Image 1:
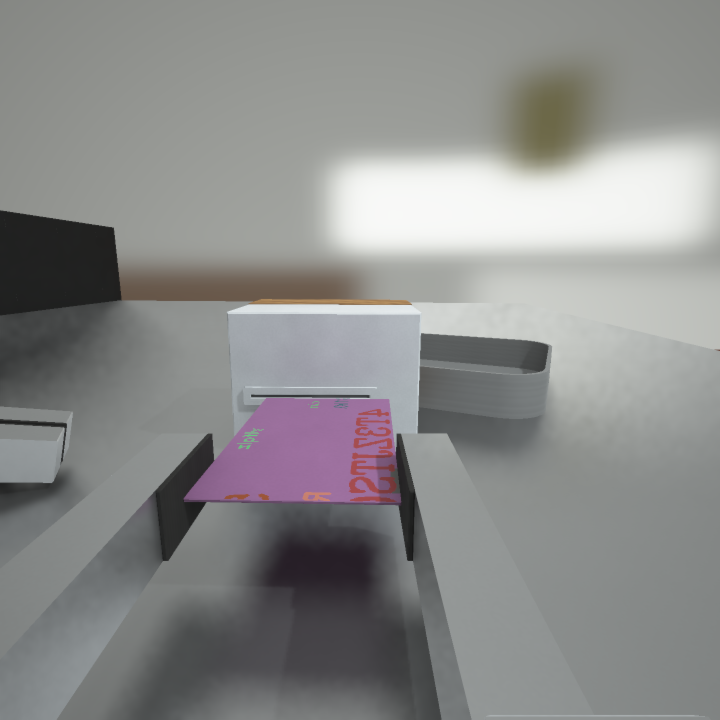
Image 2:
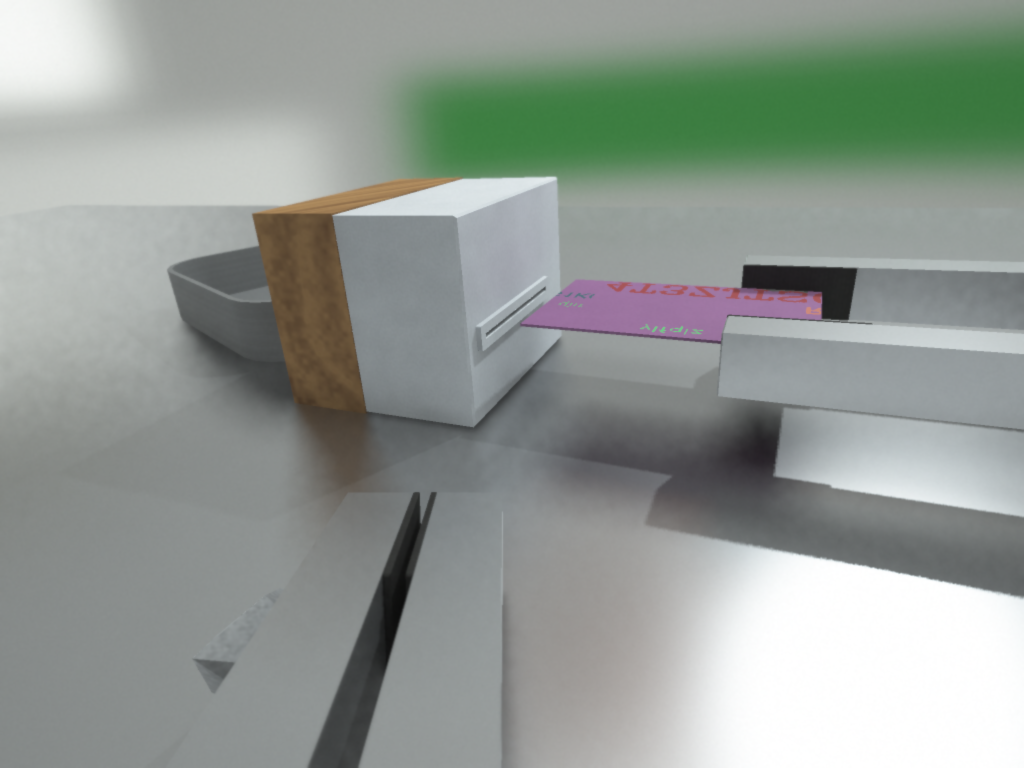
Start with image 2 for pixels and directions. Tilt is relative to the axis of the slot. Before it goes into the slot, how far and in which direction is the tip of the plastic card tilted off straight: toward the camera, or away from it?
1.7° away from the camera
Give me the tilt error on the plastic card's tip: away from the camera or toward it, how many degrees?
Away from the camera, 1.7°
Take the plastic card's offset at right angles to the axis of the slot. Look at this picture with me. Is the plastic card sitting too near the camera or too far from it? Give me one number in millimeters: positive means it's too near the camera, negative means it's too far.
-7.7 mm
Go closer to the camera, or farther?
Closer.
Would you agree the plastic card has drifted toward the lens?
No
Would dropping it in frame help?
Yes
